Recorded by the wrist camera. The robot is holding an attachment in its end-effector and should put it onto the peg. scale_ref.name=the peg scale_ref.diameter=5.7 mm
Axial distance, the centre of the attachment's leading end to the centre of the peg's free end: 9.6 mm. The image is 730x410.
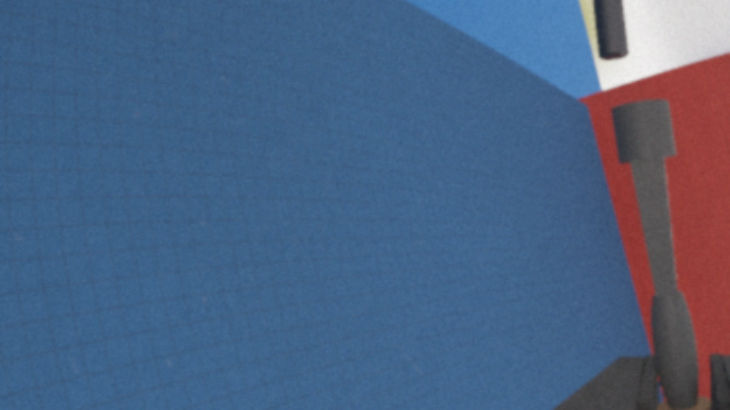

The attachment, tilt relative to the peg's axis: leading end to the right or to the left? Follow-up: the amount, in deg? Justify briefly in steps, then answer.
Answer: Leading end at (639, 104)
50 mm back along its center line: (678, 371)
If it were straight, that would be at (669, 371)
The difference has a component of 8.6 px to the right
At about 5.27 px/mm, that's 8.6 / 5.27 = 1.6 mm
Its rear end leans asin(1.6 / 50) = 2° that way, so its leading end points to the left
=> Left, 2 degrees

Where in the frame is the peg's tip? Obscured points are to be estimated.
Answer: (614, 57)

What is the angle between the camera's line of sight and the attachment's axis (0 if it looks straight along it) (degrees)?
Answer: 83 degrees

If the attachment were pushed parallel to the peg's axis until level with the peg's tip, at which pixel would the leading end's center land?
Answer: (633, 53)
